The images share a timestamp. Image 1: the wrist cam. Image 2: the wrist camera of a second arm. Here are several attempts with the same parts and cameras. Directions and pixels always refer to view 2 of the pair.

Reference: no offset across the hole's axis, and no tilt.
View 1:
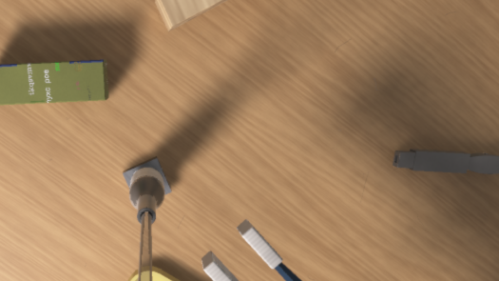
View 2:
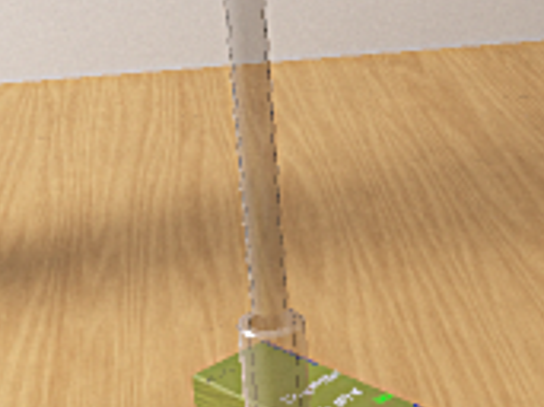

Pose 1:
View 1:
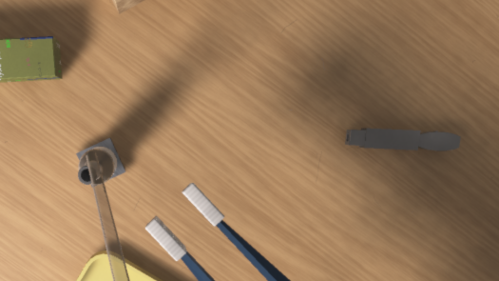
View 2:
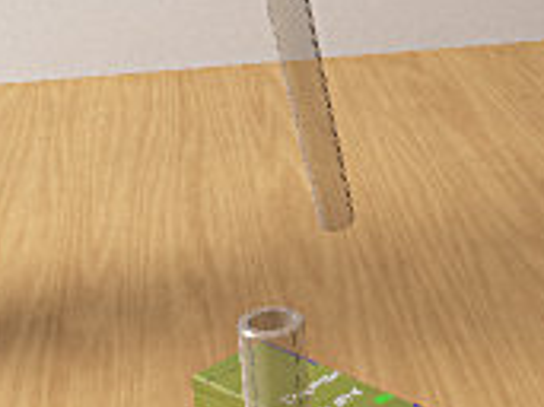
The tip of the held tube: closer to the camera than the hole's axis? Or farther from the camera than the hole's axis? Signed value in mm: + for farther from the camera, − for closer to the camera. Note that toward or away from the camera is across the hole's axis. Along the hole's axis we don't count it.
+4.0

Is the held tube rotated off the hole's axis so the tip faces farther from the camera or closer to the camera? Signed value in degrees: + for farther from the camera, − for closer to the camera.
+20.5

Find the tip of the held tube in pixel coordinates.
(336, 218)

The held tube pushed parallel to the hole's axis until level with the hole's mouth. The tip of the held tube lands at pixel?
(341, 303)

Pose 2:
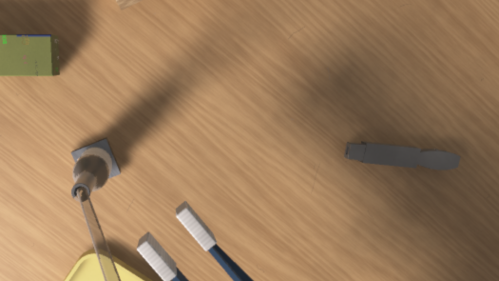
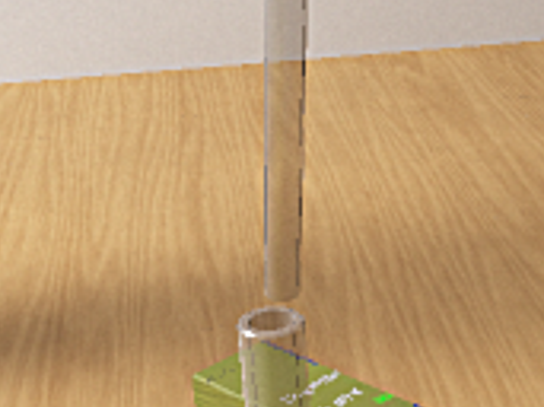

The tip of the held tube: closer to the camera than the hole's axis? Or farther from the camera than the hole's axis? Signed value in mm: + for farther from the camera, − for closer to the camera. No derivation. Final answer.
0.0

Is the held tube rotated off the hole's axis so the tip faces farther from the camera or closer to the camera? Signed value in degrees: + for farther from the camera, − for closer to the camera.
+13.5

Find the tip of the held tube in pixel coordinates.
(281, 290)

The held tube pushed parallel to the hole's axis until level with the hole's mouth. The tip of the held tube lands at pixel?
(284, 319)

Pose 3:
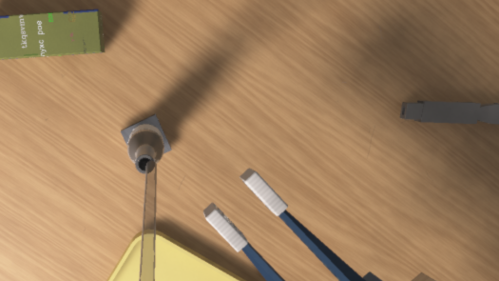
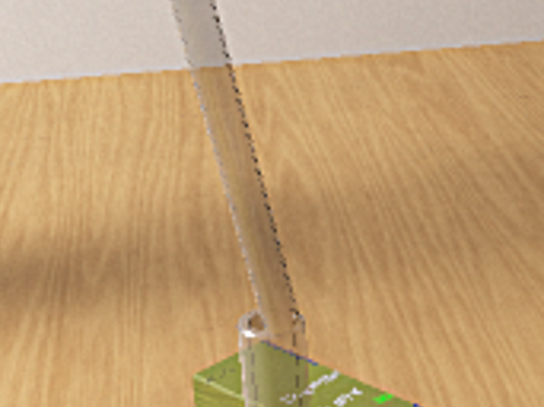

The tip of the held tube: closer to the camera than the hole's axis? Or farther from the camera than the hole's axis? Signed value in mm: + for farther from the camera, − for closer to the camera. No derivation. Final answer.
-3.0

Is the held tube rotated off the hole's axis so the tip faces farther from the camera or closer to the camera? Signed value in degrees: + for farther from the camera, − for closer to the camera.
+6.1

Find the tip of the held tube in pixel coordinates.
(282, 323)

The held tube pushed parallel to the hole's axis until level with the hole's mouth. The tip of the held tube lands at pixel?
(282, 328)

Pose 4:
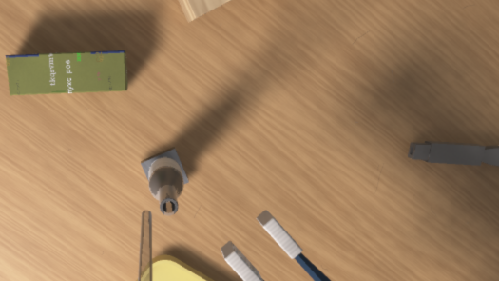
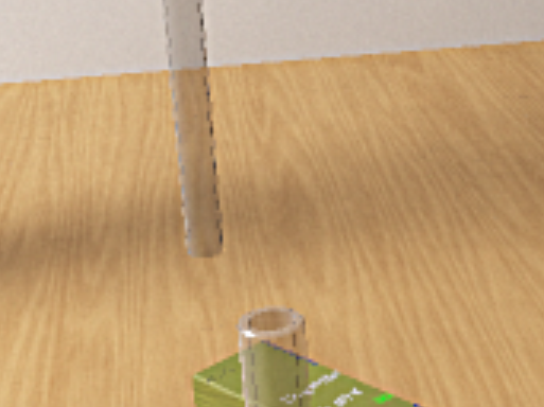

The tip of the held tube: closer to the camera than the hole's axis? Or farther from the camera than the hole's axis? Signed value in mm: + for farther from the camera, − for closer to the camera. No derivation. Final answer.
+8.6

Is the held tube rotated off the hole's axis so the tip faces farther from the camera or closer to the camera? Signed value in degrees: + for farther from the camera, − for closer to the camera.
-0.4

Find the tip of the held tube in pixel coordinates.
(205, 250)

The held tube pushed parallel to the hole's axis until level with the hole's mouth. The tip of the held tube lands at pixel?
(210, 302)

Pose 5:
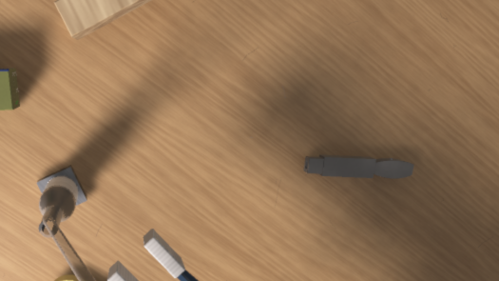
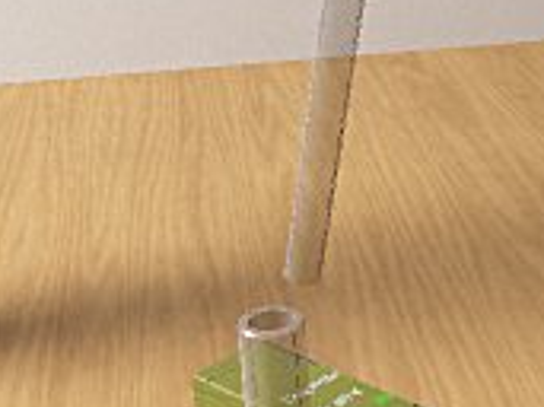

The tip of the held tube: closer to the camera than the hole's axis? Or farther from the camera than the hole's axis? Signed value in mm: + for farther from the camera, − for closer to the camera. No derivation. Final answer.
+3.4

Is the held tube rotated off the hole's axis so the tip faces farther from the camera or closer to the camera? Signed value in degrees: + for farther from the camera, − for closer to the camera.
+12.6

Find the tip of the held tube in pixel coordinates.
(302, 274)

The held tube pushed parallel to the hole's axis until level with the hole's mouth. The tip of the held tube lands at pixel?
(305, 307)
